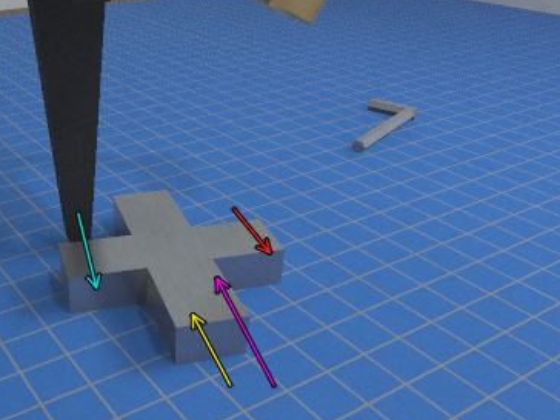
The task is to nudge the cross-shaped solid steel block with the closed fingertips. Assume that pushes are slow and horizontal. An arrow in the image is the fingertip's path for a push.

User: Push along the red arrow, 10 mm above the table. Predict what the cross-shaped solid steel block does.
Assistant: It slides, and turns clockwise by about 25° (seen from above).
